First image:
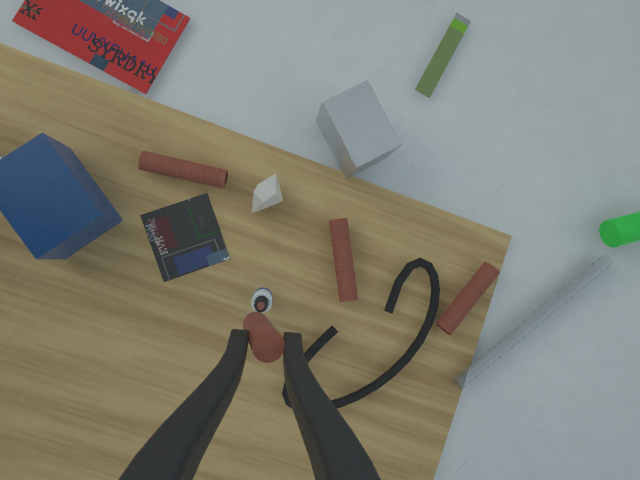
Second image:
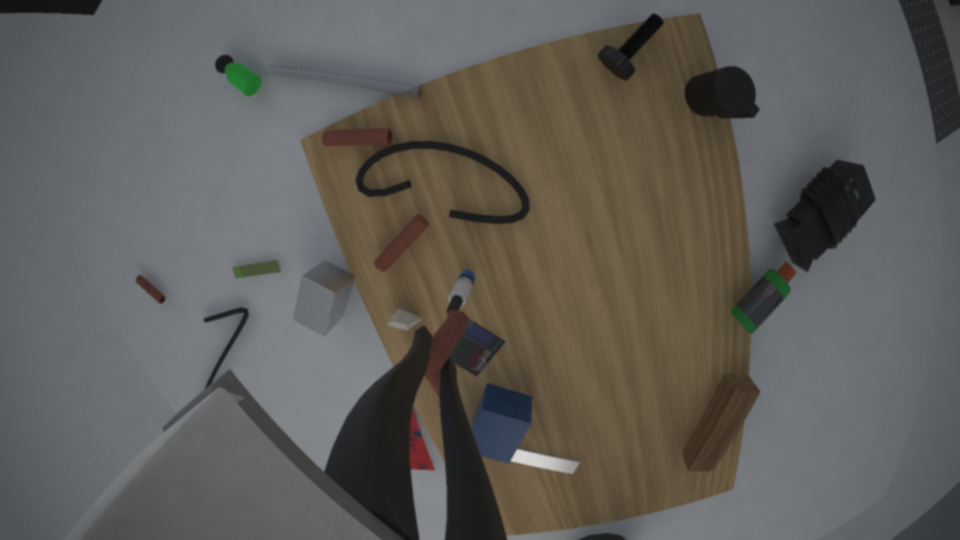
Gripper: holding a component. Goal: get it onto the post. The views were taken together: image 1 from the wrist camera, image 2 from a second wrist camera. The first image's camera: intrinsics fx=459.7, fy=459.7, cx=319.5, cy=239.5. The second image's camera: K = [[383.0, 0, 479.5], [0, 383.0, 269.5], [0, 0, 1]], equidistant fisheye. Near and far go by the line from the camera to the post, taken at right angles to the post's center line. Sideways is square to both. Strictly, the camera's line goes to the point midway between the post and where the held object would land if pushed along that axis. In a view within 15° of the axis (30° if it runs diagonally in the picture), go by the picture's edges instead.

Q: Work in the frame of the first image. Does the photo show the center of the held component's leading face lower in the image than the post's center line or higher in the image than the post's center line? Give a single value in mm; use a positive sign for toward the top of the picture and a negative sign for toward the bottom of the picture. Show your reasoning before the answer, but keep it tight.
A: Leading end at (255, 324), post at (260, 307)
Gap along the axis ≈ 3.6 mm
Pushed straight on, it lands at (255, 323)
Its miss has a component of 15.3 px toward the bottom of the picture
Scale that way ≈ 2.21 px/mm
Offset = 15.3 / 2.21 = 6.9 mm
Final answer: -6.9
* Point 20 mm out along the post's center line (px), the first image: (259, 312)
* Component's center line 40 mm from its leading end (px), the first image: (265, 341)
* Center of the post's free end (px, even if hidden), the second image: (448, 320)
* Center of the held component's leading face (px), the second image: (458, 320)
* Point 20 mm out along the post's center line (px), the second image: (439, 338)
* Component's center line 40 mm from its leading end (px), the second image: (436, 352)
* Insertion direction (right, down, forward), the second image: [0.13, -0.35, 0.93]
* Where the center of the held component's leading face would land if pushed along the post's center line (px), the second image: (459, 316)
